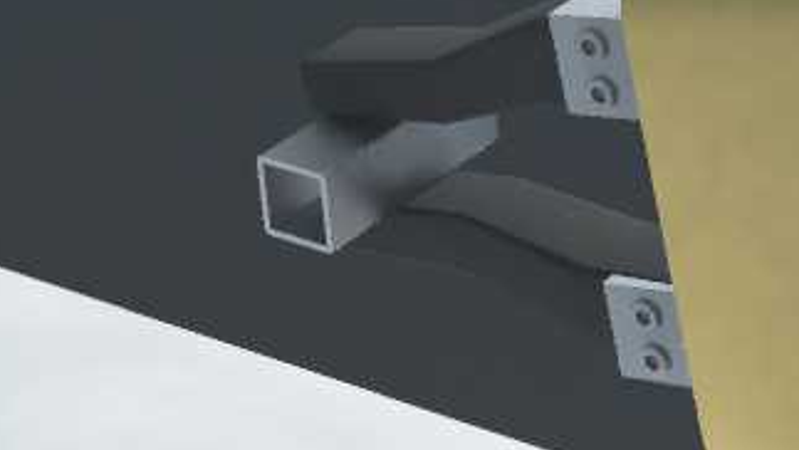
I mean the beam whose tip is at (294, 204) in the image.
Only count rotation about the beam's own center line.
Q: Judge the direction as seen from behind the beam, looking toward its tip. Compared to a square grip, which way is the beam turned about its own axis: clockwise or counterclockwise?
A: counterclockwise
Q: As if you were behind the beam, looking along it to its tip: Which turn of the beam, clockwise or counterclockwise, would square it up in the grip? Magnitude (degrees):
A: clockwise, 9°
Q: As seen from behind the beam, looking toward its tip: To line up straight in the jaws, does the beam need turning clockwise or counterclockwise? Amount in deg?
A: clockwise, 9°
